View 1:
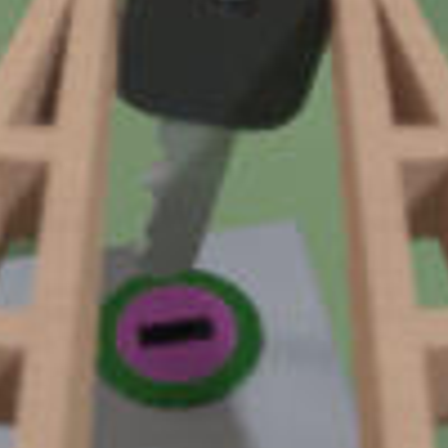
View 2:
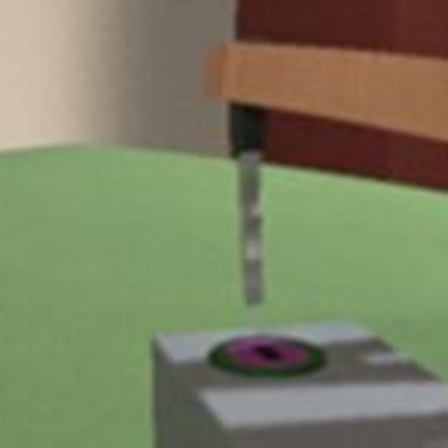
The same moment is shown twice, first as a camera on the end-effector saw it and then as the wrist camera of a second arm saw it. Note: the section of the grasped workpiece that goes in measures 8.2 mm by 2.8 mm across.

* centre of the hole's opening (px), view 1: (176, 332)
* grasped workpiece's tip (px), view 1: (155, 268)
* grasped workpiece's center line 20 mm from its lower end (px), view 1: (189, 146)
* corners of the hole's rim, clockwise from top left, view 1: (136, 325), (210, 314), (216, 338), (140, 349)
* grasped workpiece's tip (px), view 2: (254, 305)
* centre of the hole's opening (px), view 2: (267, 352)
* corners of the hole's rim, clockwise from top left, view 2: (249, 345), (268, 344), (286, 359), (266, 361)
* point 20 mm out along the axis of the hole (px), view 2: (270, 237)
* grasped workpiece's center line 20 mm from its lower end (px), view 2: (249, 185)
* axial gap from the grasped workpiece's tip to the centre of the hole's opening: 9.0 mm
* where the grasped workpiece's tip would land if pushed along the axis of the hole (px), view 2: (253, 356)
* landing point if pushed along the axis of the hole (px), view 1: (159, 313)
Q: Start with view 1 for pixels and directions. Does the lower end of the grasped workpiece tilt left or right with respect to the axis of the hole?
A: left
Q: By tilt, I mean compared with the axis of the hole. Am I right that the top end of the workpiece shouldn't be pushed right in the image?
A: Yes
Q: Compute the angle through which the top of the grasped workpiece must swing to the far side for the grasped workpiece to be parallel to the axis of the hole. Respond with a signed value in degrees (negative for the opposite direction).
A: -1
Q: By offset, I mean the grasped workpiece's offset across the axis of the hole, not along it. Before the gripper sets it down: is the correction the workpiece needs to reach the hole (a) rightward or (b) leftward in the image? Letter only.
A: a
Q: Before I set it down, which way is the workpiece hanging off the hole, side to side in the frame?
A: Left
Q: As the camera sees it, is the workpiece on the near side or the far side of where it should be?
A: the far side
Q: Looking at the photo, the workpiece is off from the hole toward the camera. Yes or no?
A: No
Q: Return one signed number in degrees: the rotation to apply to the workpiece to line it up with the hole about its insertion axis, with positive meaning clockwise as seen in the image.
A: -11
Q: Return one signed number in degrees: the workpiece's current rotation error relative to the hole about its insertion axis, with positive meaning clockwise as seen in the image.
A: 11
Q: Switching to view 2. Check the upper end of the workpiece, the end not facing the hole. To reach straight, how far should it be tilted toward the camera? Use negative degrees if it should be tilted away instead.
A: 13°
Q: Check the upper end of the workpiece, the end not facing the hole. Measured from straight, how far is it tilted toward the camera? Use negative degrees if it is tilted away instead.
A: -13°
